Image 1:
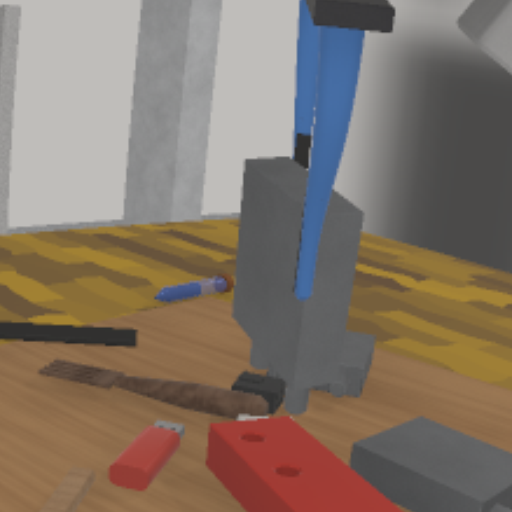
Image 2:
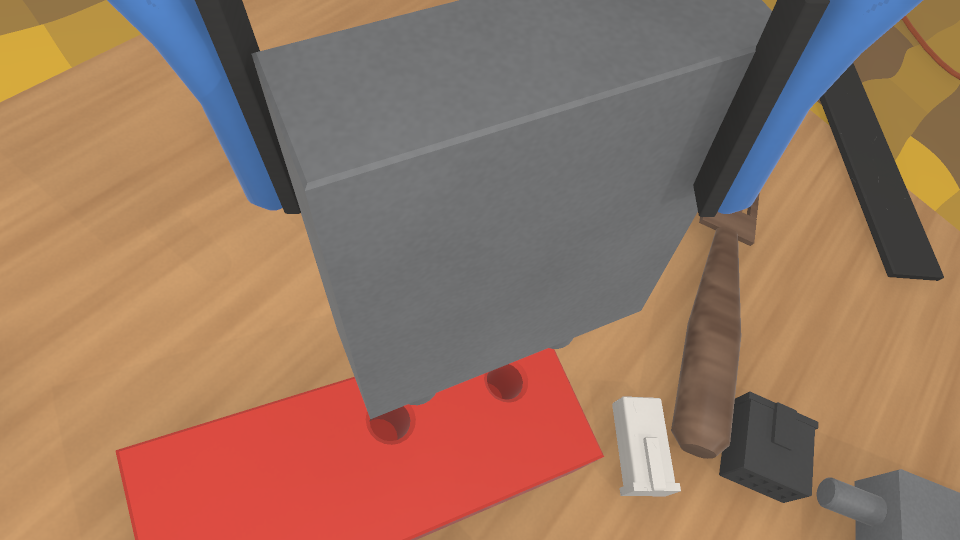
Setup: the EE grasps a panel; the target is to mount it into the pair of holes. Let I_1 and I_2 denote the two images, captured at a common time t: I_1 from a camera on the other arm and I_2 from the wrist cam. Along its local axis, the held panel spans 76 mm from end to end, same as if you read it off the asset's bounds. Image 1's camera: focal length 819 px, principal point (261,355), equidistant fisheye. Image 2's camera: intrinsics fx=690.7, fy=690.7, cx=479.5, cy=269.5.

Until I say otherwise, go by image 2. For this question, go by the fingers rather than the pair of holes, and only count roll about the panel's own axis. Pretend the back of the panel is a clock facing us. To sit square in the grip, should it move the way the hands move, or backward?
It should move the way the hands move, 24°.
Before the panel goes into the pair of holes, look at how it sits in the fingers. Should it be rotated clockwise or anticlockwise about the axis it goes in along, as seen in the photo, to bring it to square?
It should be rotated clockwise.
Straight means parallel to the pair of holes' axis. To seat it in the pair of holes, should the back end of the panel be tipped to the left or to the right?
right
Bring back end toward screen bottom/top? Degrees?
Toward screen bottom, 2°
